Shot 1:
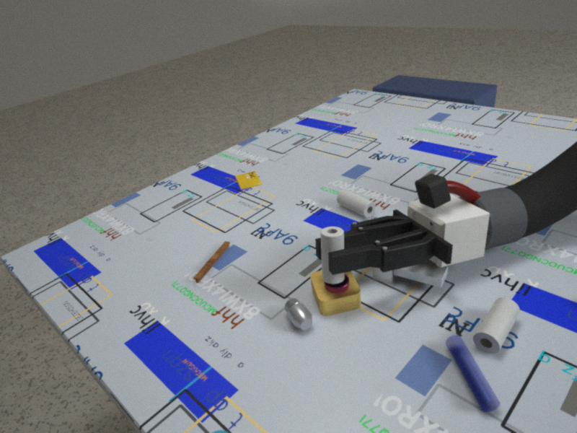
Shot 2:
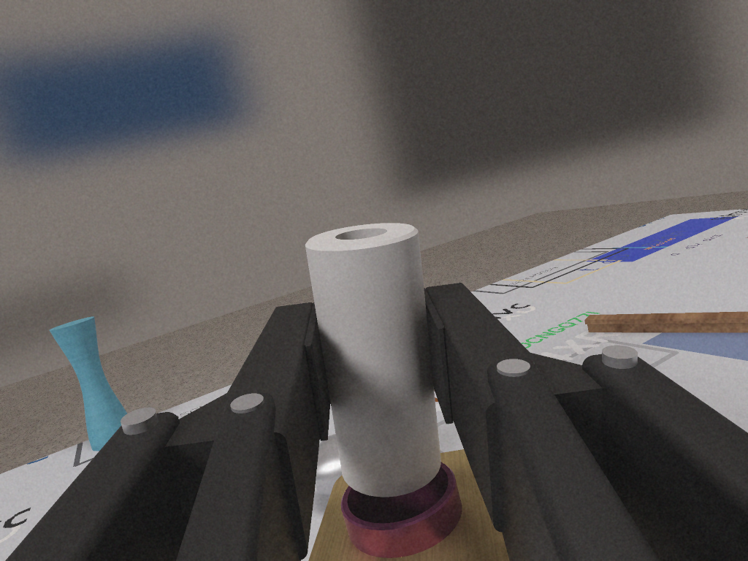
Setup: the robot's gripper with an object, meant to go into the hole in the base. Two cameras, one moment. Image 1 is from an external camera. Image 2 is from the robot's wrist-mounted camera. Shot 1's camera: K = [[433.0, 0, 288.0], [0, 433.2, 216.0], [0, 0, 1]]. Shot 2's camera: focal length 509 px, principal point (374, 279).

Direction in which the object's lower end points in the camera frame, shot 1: [0.06, 0.91, 0.40]
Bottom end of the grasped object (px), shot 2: (390, 462)
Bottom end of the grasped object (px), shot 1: (333, 277)
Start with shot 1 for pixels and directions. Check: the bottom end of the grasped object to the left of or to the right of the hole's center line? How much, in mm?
3.5 mm left
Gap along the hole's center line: 4.6 mm
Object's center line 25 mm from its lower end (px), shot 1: (332, 257)
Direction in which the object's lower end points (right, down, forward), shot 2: [0.12, 0.96, 0.27]
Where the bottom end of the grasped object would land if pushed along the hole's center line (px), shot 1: (333, 281)
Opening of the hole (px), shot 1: (336, 279)
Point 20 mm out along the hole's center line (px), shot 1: (335, 265)
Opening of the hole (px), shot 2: (397, 488)
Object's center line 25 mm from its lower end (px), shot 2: (378, 369)
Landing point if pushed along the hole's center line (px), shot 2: (395, 479)
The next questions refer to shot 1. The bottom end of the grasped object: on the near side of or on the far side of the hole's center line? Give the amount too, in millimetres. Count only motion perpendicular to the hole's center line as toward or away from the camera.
1.6 mm to the near side
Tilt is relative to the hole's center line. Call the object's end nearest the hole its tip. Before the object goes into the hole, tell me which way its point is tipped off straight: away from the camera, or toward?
Toward
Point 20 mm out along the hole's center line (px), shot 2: (377, 411)
